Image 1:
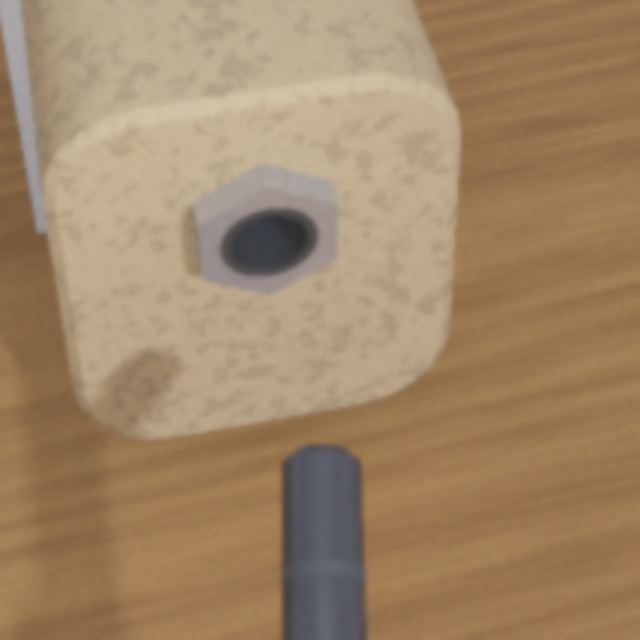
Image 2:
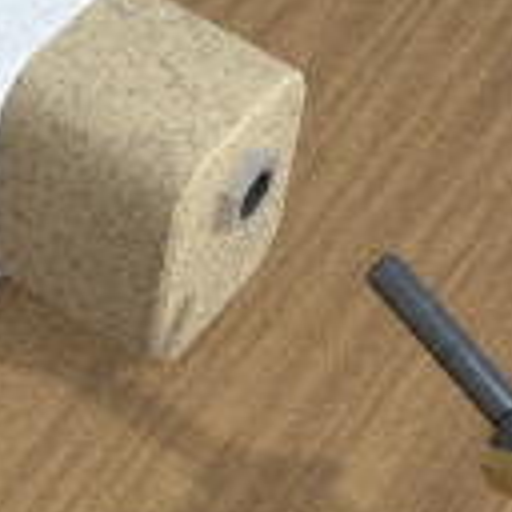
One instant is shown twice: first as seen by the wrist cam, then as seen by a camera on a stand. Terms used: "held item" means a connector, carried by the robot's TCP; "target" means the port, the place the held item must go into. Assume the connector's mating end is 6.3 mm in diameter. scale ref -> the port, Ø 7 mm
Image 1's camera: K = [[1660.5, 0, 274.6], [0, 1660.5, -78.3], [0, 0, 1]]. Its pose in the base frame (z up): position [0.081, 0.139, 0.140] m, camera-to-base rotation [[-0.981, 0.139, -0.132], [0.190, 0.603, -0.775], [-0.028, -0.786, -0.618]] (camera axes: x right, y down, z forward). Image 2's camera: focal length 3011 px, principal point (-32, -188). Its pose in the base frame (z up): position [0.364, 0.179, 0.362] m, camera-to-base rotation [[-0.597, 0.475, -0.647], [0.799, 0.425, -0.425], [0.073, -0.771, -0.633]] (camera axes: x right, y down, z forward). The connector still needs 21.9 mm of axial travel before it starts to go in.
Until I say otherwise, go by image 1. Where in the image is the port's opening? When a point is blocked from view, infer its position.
(269, 242)

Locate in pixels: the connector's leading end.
(321, 452)

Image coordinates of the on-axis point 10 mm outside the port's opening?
(291, 331)

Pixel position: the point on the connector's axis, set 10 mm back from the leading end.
(323, 585)

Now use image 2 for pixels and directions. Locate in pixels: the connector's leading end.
(378, 263)

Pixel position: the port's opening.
(255, 193)

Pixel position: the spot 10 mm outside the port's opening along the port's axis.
(310, 225)

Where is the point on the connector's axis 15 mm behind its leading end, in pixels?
(444, 340)

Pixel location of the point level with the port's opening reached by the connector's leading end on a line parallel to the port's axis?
(255, 193)

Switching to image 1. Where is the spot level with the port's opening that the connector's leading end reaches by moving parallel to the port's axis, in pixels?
(269, 242)

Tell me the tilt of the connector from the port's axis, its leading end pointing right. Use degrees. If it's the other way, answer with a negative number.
13

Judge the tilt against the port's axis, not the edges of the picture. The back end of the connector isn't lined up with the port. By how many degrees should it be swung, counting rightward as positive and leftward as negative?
+13°

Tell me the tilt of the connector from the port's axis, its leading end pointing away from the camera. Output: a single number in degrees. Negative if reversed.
-15

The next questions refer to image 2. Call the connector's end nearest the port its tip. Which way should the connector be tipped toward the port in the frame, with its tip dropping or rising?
dropping
